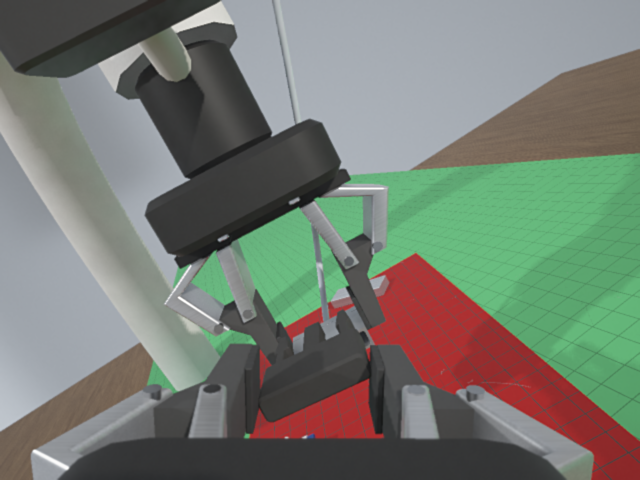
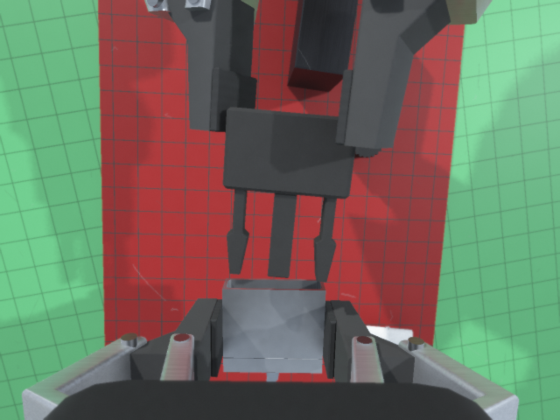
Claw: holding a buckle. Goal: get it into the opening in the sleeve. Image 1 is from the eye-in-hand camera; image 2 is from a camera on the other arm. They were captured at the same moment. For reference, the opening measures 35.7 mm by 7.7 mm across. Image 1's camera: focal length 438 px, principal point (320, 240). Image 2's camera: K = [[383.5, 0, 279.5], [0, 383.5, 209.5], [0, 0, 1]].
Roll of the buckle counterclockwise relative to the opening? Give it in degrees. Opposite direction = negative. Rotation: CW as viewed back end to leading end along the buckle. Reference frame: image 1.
-1
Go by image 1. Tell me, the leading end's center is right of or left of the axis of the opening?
Left
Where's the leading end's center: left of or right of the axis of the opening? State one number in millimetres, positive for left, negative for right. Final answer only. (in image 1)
6.4
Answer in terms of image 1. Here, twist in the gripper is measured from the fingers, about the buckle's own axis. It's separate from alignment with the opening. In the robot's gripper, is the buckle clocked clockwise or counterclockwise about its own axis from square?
Counterclockwise
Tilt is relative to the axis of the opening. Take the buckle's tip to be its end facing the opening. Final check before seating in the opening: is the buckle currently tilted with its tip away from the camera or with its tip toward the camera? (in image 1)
It is tilted with its tip 2° toward the camera.
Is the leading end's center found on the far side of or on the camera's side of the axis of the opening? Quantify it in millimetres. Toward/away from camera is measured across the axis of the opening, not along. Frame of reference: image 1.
17.5 mm to the camera's side
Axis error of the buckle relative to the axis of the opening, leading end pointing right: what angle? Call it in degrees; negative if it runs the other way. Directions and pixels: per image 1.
4
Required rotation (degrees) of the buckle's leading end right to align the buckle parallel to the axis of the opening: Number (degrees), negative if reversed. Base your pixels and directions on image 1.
-4
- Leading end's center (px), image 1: (314, 330)
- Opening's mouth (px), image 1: (334, 354)
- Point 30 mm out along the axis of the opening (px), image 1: (341, 383)
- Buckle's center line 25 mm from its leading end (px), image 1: (314, 355)
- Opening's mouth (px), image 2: (274, 284)
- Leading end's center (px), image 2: (278, 274)
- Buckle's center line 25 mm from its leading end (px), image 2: (285, 198)
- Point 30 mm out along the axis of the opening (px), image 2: (275, 207)
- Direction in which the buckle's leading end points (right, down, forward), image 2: [-0.09, 0.97, 0.21]
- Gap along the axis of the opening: 11.8 mm
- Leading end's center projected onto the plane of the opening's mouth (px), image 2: (277, 307)
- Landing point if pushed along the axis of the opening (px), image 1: (313, 322)
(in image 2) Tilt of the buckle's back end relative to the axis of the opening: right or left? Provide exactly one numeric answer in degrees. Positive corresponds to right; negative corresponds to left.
4
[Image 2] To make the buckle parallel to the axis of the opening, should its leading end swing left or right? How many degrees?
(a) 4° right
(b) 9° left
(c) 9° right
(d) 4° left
a
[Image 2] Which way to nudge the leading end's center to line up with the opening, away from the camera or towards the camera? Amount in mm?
18.6 mm away
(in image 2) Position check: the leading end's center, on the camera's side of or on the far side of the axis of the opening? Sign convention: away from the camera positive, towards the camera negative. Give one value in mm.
-18.6
